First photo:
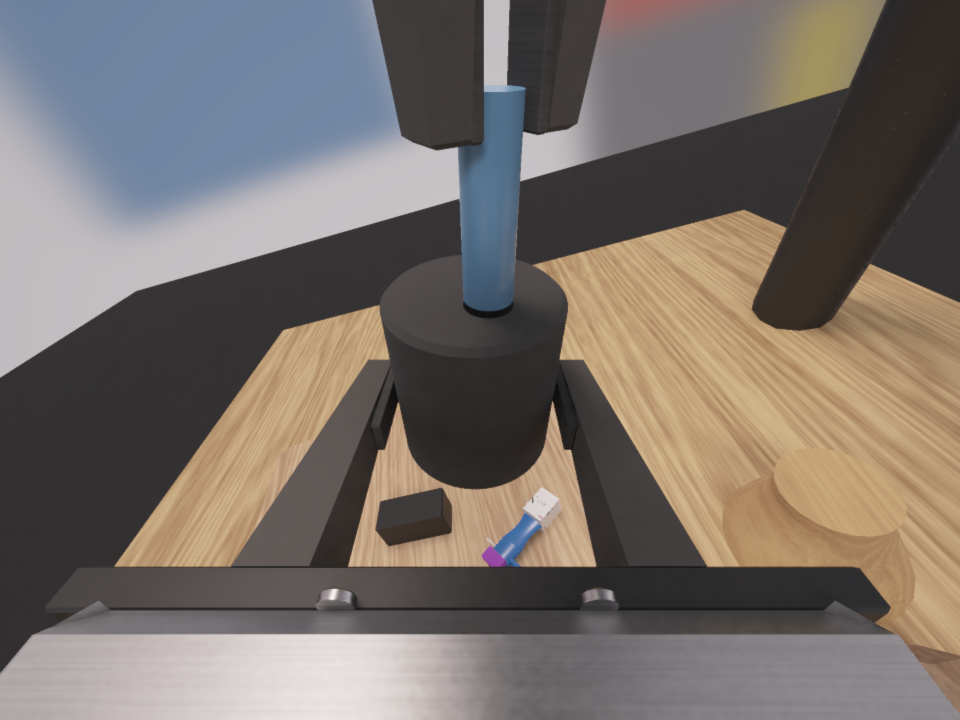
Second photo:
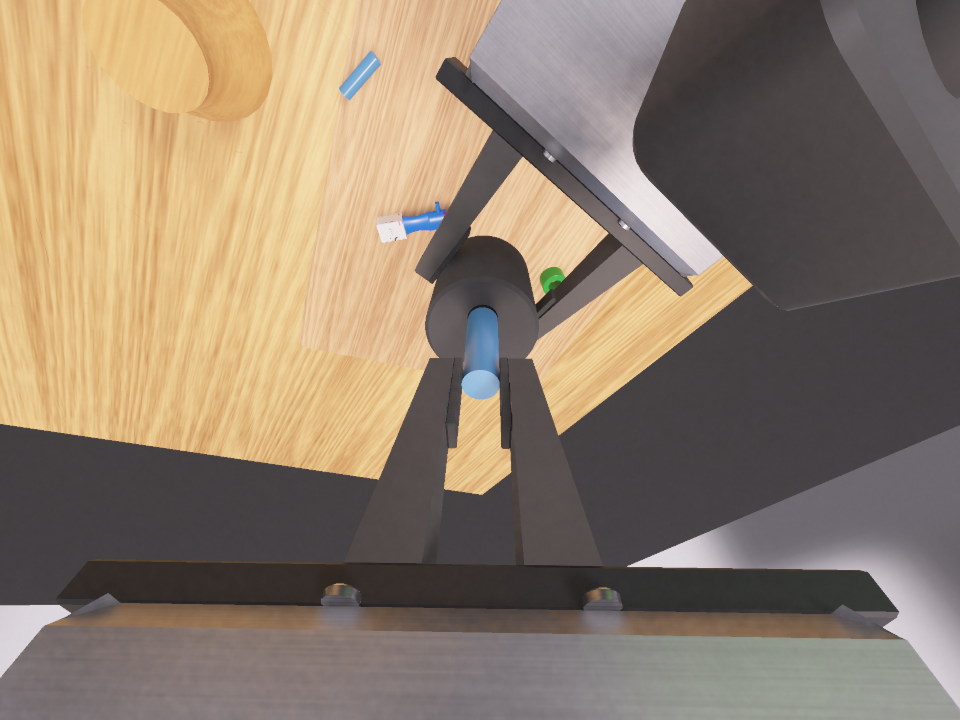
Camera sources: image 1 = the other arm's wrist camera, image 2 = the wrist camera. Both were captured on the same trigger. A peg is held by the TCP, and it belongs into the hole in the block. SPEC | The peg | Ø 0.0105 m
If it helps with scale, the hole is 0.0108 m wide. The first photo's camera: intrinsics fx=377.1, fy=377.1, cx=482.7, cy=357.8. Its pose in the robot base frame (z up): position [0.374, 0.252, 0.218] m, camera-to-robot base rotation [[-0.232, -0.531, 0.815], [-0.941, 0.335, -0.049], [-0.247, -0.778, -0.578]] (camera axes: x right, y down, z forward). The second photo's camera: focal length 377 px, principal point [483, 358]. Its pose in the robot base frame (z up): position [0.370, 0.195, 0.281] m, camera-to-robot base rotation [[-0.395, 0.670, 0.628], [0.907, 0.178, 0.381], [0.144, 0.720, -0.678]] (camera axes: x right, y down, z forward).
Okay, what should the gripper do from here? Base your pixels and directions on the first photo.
It's lined up and straight, so push it straight in.
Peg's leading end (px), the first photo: [488, 297]
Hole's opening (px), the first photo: [488, 304]
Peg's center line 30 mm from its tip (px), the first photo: [490, 133]
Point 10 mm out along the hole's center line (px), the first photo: [488, 260]
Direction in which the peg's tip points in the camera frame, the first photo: [0.00, 0.76, 0.65]
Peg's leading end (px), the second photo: [482, 320]
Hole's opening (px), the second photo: [482, 318]
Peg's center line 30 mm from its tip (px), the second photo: [481, 372]
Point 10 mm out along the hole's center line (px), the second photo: [482, 333]
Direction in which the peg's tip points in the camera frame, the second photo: [0.02, -0.57, 0.82]
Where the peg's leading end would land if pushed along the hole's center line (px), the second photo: [482, 318]
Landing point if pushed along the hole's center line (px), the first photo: [488, 304]
